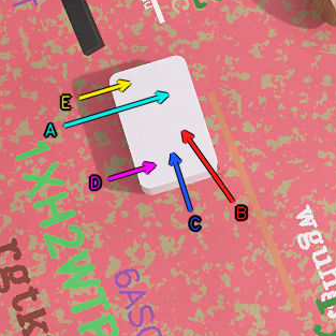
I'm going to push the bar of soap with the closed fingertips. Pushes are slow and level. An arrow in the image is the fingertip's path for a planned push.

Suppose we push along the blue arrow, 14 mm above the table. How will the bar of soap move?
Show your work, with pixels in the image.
The push goes from (190, 209) to (172, 154).
In the image, it goes mostly up.
The center of mass is at (163, 125).
The push's line passes through the center of mass.
Pushing up, through the center of mass, slides it with almost no turn.
Answer: It slides along with almost no turn.
